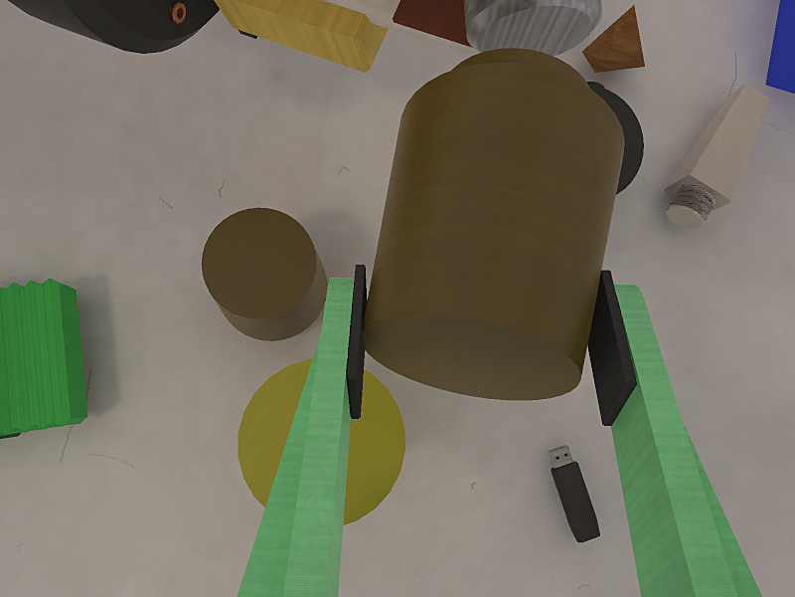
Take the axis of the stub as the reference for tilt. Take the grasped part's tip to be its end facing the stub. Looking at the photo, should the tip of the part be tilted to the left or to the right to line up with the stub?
To the left.
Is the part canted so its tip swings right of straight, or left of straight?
Right
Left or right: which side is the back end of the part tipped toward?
Left
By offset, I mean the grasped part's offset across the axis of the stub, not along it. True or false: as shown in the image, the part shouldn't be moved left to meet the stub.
True
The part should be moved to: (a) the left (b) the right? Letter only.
b
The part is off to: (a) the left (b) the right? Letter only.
a
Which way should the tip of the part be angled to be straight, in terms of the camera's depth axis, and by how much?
Toward the camera, 22°
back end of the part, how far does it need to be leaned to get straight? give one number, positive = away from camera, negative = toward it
+22°
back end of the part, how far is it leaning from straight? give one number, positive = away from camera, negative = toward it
-22°
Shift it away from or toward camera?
Toward
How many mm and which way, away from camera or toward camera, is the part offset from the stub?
2.9 mm away from the camera.
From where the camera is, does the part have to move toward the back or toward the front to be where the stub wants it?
front
